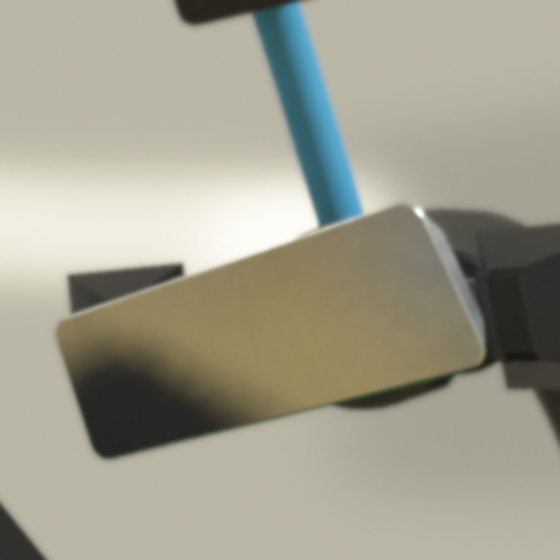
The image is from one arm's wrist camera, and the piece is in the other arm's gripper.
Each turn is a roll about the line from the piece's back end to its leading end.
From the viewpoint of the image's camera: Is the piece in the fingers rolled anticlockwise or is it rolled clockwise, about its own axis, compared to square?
Anticlockwise

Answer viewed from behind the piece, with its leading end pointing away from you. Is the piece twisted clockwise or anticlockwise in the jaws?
Clockwise

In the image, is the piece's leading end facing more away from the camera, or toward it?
Toward

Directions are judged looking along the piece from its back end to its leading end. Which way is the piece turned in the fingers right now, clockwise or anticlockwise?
Clockwise
